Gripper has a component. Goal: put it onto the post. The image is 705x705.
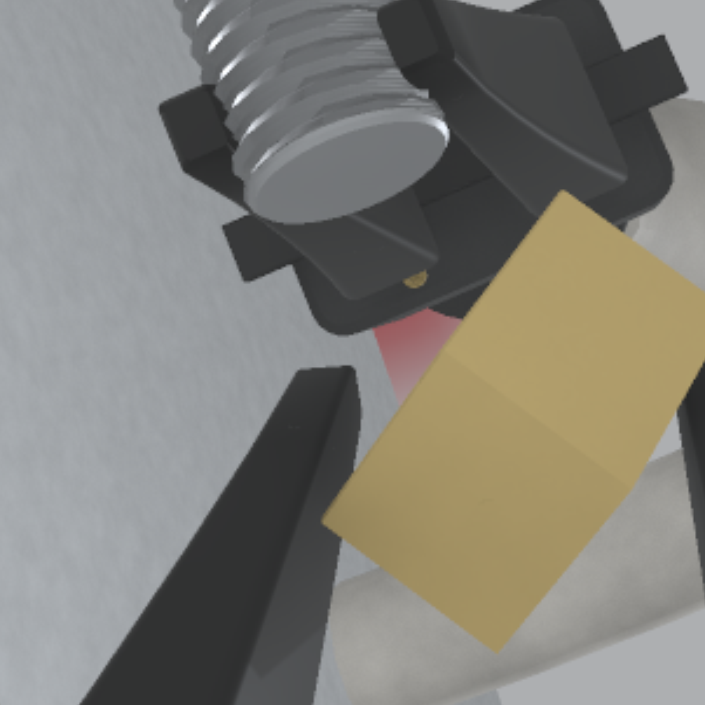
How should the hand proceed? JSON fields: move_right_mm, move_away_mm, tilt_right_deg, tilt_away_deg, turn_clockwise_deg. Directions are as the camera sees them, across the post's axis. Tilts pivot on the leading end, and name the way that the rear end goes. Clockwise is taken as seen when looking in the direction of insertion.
{"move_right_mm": -2.3, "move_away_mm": 0.3, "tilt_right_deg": -32, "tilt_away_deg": -12, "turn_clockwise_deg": 0}

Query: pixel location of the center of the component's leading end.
x=446, y=351

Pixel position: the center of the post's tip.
x=352, y=174

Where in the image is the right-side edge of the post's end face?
x=445, y=138

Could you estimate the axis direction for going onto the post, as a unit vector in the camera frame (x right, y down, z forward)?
[-0.39, -0.85, 0.35]

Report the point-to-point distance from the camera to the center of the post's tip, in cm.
14.3 cm

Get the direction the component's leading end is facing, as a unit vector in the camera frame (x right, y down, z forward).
[-0.81, -0.59, 0.05]

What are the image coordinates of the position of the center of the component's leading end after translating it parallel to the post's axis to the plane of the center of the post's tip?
x=372, y=166
